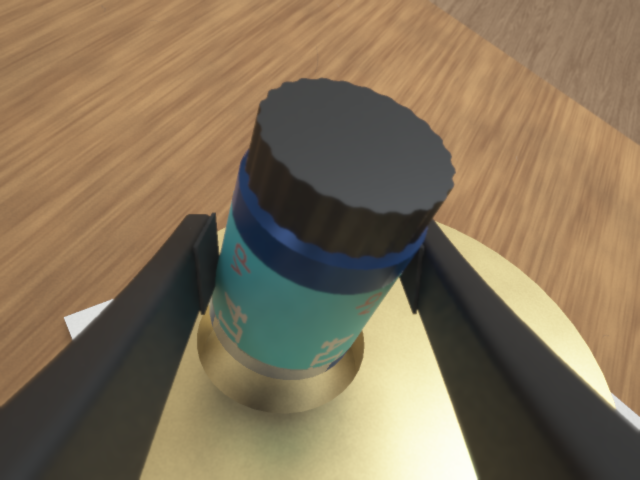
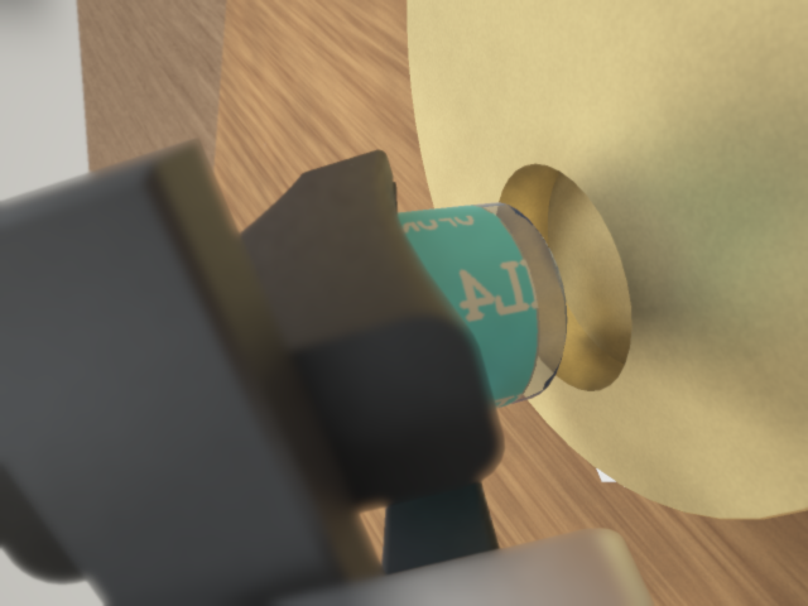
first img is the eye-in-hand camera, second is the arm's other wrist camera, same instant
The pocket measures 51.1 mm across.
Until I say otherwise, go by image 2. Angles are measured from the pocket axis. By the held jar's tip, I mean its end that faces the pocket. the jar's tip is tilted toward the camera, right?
no
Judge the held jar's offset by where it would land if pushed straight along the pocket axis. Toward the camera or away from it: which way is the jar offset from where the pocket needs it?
Toward
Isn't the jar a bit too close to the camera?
Yes
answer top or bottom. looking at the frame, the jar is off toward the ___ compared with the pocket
bottom
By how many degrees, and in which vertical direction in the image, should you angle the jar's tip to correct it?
6° up
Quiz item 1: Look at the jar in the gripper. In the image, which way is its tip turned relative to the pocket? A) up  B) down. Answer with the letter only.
B
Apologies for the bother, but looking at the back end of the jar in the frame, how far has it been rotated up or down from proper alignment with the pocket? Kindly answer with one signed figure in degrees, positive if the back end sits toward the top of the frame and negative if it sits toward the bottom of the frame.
+6°
